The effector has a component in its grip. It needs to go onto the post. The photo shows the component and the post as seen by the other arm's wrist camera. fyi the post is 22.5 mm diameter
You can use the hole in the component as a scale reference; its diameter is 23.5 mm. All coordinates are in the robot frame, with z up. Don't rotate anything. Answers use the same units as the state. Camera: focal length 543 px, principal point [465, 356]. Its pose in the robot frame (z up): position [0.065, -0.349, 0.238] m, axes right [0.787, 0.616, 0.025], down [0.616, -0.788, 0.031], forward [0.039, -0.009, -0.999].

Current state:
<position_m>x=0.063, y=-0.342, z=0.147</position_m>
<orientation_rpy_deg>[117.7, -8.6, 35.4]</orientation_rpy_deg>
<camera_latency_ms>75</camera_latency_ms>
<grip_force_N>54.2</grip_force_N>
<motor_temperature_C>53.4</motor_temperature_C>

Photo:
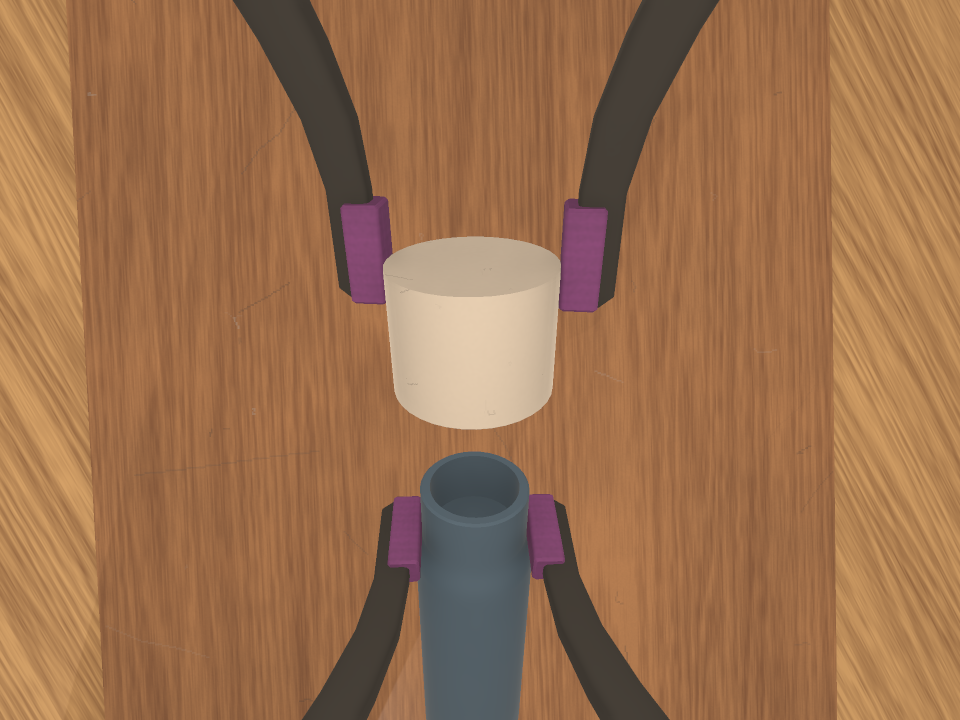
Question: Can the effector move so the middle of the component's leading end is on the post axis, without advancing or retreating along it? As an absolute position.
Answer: x=0.063, y=-0.341, z=0.145

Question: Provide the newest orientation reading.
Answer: [117.7, -8.6, 35.4]
